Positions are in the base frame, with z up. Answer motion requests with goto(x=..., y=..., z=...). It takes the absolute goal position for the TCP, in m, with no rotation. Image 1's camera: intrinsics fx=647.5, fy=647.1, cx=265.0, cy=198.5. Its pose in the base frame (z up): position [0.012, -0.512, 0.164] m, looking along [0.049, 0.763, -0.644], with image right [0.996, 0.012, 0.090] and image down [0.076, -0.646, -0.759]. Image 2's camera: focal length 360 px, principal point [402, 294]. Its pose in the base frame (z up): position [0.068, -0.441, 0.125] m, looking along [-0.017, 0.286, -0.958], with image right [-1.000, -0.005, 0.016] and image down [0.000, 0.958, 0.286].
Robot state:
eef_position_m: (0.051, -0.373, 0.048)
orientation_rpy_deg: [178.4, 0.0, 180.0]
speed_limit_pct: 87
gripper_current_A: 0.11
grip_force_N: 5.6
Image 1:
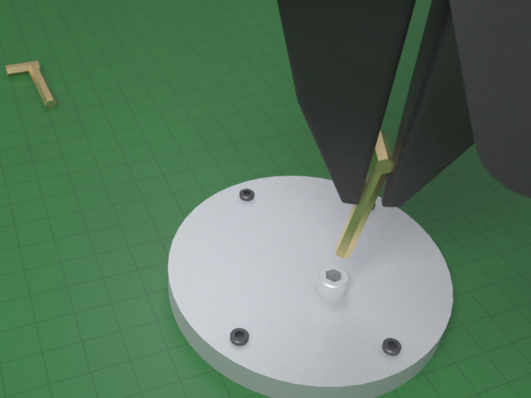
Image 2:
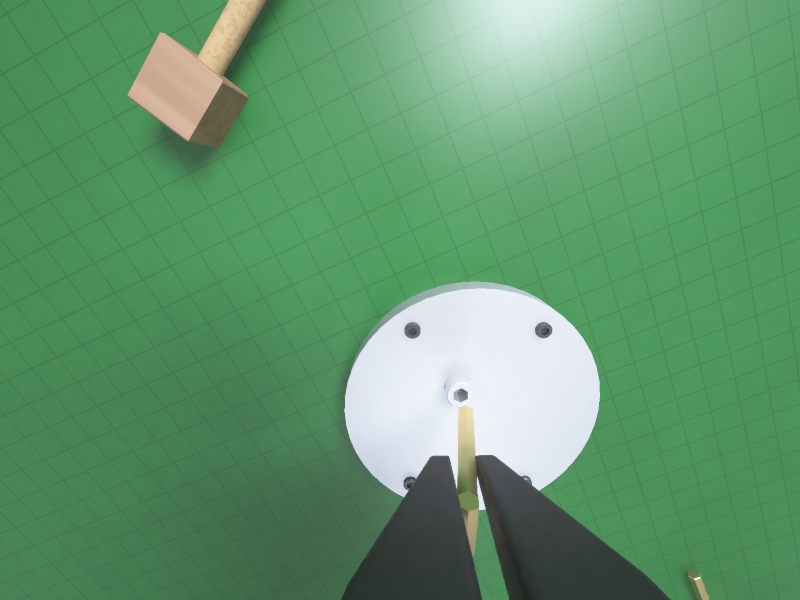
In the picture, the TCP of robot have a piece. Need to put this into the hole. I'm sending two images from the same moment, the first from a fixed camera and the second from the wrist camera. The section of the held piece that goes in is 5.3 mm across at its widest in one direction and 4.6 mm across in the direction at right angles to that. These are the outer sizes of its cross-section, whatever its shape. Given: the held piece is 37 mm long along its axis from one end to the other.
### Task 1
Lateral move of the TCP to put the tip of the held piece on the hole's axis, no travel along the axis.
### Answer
goto(x=0.050, y=-0.371, z=0.048)
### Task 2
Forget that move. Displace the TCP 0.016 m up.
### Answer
goto(x=0.051, y=-0.373, z=0.064)
